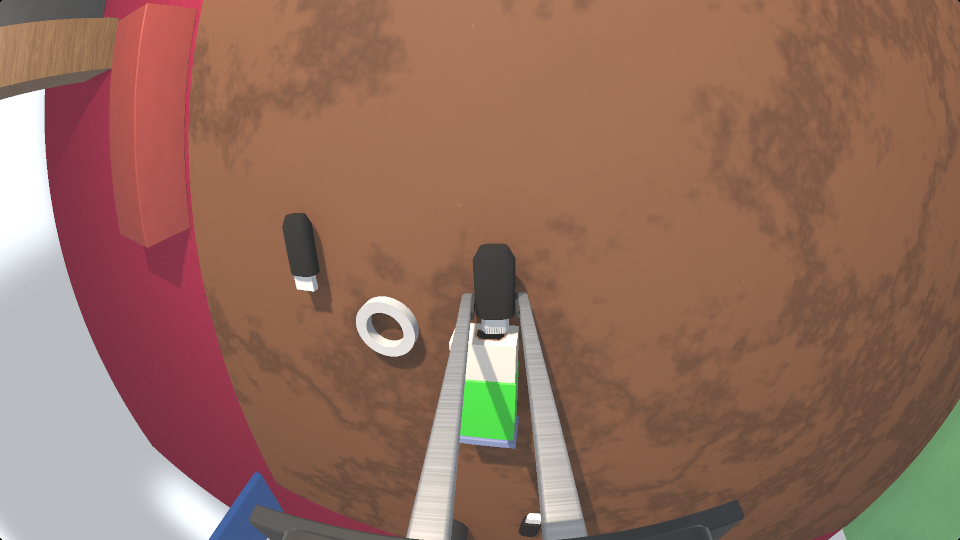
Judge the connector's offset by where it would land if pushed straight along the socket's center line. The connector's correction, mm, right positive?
-3 mm
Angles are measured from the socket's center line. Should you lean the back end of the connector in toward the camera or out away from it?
away
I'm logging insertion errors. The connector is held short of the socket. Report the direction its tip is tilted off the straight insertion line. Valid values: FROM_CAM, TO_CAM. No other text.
FROM_CAM
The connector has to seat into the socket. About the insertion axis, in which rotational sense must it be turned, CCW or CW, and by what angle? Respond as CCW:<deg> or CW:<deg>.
CW:8
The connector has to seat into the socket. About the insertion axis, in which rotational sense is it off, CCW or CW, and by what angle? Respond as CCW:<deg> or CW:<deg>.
CCW:8
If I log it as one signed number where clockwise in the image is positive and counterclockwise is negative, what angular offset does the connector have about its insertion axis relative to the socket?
-8°
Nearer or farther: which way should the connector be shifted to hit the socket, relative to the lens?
Nearer
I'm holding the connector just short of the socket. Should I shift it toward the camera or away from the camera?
I should shift it toward the camera.
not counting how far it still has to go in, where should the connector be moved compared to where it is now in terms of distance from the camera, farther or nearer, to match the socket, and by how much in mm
nearer, 1 mm
